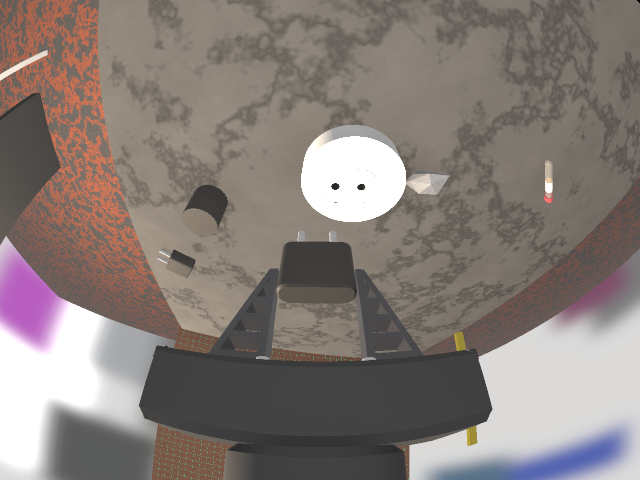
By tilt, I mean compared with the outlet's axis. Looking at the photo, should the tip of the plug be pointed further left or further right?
It should be pointed further right.

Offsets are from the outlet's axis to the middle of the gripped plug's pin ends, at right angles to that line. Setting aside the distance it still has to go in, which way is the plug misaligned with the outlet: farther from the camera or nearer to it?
Farther

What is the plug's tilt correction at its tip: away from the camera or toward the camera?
The tip needs 9° toward the camera.

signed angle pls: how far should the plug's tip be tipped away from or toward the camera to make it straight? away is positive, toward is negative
-9°

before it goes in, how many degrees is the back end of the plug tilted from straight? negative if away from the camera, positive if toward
+9°

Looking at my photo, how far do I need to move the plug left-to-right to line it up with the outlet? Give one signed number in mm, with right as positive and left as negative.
+21 mm

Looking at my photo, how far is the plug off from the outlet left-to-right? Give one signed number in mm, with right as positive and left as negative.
-21 mm
